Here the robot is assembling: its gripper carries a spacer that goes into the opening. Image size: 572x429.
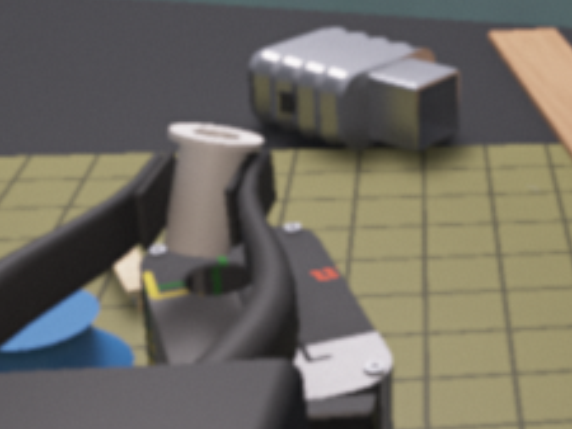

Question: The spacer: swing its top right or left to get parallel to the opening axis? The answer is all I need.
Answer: left
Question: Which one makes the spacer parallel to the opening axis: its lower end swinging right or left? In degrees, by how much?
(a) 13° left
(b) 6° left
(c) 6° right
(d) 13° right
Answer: d
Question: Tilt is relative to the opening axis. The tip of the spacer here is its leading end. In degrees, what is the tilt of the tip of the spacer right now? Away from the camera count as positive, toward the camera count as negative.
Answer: -11°
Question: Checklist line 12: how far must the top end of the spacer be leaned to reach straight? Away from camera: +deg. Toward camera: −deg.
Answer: -11°
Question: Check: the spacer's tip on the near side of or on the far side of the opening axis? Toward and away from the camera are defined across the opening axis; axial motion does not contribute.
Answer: near side
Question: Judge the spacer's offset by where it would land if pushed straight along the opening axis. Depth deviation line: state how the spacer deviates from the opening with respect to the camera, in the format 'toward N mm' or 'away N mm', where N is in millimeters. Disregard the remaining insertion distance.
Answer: toward 4.1 mm
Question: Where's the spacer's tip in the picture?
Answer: [197, 248]
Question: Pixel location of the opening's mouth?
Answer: [219, 278]
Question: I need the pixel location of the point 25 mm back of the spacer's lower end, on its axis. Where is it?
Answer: [214, 149]
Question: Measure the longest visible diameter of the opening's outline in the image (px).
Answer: 71 px
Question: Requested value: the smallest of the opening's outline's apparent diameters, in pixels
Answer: 31 px
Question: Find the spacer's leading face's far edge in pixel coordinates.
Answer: [195, 239]
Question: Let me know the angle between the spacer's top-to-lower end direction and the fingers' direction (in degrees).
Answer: 102°
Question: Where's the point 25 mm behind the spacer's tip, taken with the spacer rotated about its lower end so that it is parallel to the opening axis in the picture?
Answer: [190, 154]
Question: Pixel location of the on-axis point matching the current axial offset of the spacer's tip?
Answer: [216, 238]
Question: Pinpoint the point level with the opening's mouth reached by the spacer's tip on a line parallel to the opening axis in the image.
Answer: [200, 287]
